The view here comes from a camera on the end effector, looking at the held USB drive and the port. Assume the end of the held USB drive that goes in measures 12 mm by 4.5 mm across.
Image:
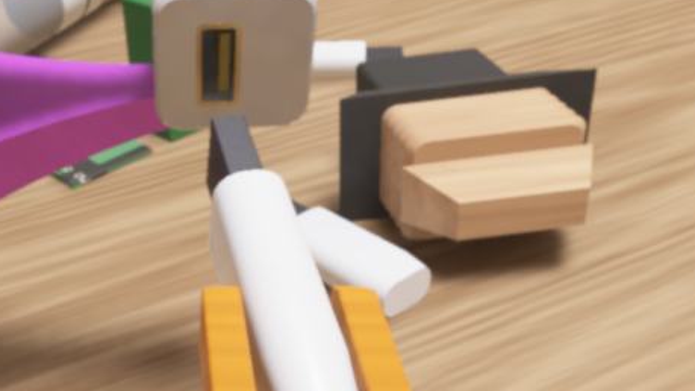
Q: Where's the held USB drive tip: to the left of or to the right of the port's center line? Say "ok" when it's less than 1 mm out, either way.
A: ok

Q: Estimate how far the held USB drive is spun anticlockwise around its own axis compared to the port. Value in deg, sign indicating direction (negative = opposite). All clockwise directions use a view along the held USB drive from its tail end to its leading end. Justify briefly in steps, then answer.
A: Across its leading end, its midline runs from [207, 150] to [240, 147]
Matched to the port, that would run from [207, 151] to [240, 147]
So it's rolled about 2° clockwise
Final answer: -2

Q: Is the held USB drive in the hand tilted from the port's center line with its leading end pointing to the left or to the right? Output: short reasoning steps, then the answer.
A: Leading end at [224, 149]
30 mm back along its center line: [282, 329]
If it were straight, that would be at [246, 321]
The difference has a component of 35.1 px to the right
At about 9.21 px/mm, that's 35.1 / 9.21 = 3.8 mm
Its tail end leans asin(3.8 / 30) = 7° that way, so its leading end points to the left
Final answer: left

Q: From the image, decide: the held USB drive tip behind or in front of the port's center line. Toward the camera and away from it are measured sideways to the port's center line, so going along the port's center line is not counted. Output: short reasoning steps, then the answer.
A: Leading end at [224, 149], port at [218, 66]
Gap along the axis ≈ 11.1 mm
Pushed straight in, it lands at [218, 101]
Its miss has a component of 35.2 px away from the viewer
Scale that way ≈ 5.76 px/mm
Offset = 35.2 / 5.76 = 6.1 mm
Final answer: behind

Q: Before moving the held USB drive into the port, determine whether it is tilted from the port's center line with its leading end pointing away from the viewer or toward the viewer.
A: toward

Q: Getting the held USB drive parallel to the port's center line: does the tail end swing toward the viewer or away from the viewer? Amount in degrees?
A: toward, 5 degrees

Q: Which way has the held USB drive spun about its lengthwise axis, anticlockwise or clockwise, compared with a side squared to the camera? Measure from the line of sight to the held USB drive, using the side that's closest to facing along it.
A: clockwise
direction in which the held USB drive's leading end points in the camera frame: [-0.14, -0.66, 0.74]
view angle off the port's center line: 33 degrees
